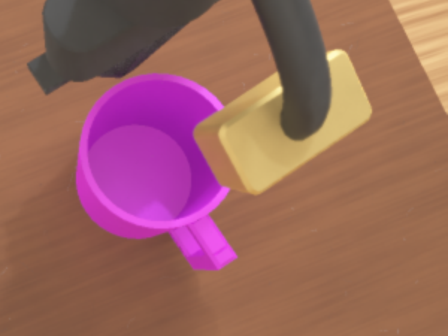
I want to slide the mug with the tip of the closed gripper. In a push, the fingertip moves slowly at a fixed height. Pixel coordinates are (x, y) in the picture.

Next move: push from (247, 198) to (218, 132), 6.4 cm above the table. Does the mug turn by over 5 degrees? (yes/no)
yes
